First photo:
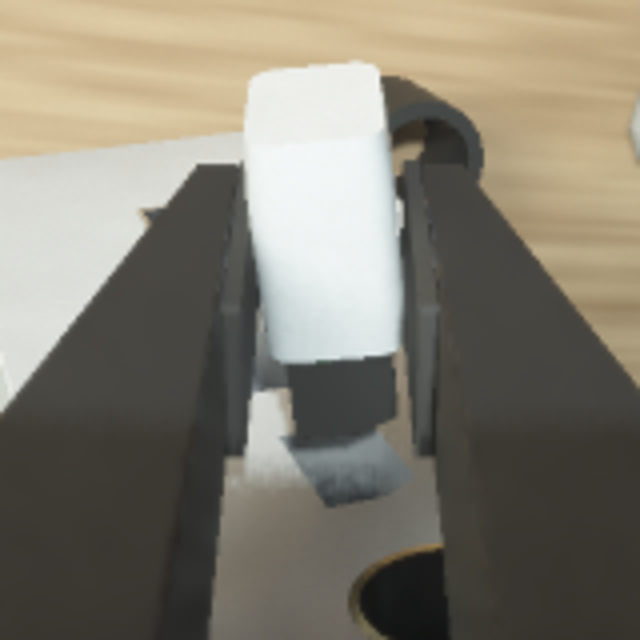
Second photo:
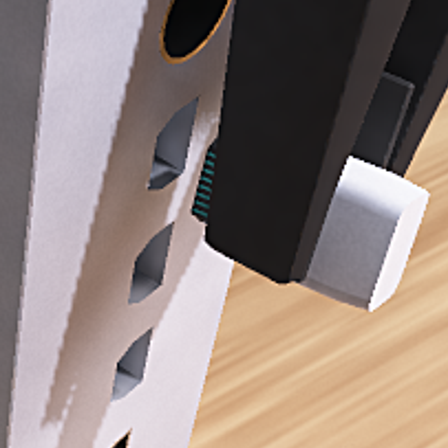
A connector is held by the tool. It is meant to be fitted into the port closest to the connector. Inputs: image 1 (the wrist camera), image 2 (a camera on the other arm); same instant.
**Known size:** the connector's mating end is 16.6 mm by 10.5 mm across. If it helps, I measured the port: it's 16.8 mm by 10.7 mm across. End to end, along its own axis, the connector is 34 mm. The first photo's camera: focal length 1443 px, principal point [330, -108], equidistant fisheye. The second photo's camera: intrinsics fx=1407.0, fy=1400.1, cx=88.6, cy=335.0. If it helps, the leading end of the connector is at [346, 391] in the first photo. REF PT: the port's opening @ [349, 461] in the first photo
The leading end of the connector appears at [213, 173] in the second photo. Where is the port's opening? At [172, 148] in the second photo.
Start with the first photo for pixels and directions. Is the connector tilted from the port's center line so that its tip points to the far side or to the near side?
Far side

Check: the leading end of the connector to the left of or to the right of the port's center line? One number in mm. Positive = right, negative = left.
0

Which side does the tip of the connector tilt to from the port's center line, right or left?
Right

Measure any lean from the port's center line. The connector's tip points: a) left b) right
b

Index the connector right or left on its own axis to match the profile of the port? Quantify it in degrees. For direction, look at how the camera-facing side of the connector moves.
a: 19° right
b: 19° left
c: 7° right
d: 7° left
a

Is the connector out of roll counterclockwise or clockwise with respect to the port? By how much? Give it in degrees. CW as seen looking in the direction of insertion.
Clockwise, 19°
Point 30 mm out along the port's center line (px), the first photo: [339, 203]
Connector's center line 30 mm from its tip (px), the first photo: [317, 136]
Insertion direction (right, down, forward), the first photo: [0.04, 0.99, 0.13]
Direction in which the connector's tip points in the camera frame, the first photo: [0.10, 0.96, 0.25]
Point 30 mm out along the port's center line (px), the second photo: [319, 238]
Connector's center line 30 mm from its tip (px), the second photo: [377, 243]
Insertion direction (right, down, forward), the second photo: [-0.76, -0.53, 0.38]
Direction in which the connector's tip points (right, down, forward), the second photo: [-0.82, -0.41, 0.39]
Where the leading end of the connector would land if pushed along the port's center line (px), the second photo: [172, 148]
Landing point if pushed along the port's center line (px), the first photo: [349, 461]
